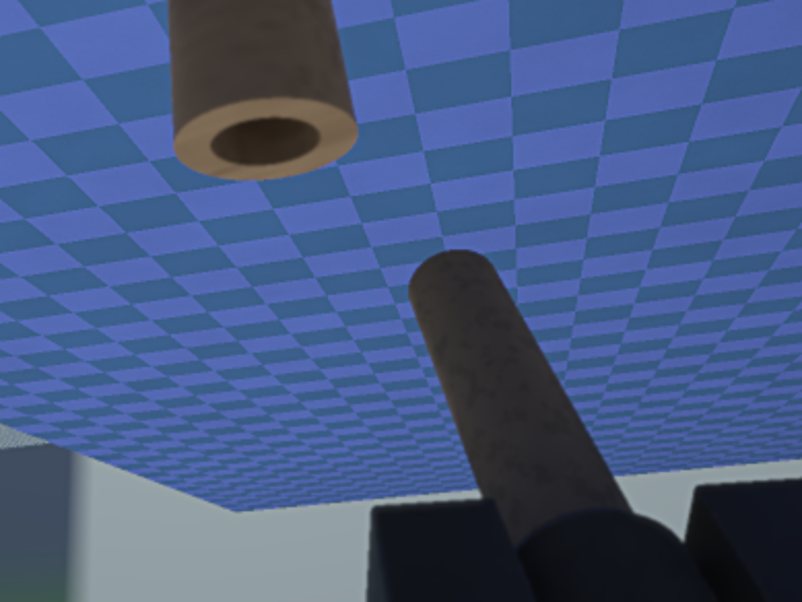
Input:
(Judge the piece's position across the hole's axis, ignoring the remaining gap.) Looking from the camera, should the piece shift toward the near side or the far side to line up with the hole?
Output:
Near side
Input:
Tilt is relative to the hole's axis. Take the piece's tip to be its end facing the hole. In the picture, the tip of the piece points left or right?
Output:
left
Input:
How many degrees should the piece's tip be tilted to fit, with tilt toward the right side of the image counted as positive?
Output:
7°
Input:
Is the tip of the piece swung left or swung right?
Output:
It's swung left.
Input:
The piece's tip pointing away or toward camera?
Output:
away
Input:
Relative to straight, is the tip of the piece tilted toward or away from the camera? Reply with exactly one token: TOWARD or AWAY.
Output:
AWAY
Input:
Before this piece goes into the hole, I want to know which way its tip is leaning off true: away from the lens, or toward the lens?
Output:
Away from the lens
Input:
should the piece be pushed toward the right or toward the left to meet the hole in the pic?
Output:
toward the left
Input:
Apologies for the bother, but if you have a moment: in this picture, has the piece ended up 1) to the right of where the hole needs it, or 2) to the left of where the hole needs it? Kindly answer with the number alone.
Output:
1
